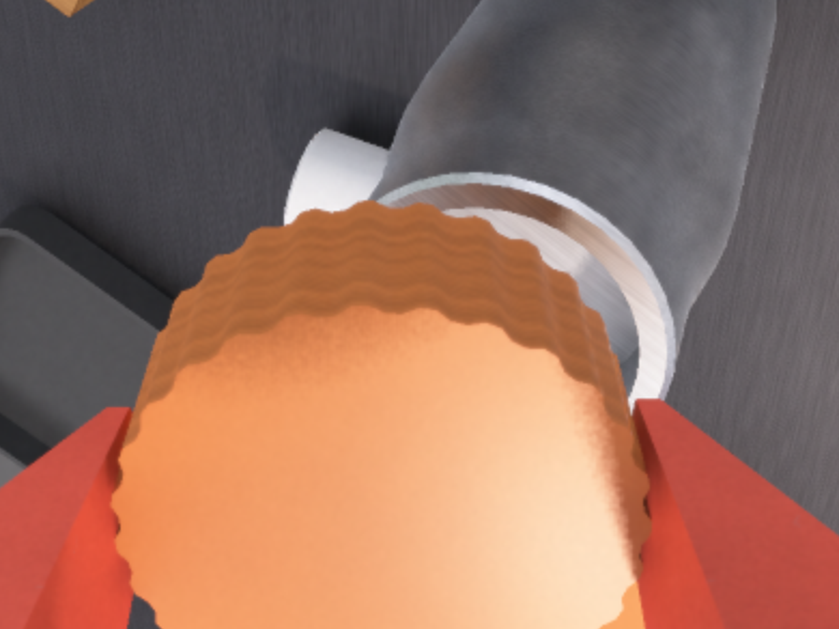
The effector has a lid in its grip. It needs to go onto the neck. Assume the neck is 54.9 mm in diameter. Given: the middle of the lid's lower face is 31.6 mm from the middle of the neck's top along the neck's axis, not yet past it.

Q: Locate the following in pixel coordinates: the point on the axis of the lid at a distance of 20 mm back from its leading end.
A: [380, 515]
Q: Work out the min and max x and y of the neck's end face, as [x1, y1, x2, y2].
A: [328, 183, 666, 476]
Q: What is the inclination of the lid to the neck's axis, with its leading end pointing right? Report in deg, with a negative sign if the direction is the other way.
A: -15
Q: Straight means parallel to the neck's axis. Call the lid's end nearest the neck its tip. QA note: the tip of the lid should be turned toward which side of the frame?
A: Right
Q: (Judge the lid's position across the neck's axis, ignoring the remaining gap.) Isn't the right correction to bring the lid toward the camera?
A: No
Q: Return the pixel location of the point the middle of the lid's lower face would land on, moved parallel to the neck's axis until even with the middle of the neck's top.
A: [448, 290]
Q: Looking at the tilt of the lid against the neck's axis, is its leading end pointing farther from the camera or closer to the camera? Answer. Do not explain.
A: Farther
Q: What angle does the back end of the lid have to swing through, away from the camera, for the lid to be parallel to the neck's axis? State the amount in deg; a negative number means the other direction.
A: 8
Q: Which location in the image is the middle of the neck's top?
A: [489, 341]
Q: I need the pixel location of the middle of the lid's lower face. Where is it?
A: [382, 415]
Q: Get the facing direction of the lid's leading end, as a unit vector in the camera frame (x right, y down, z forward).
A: [0.04, -0.57, 0.82]
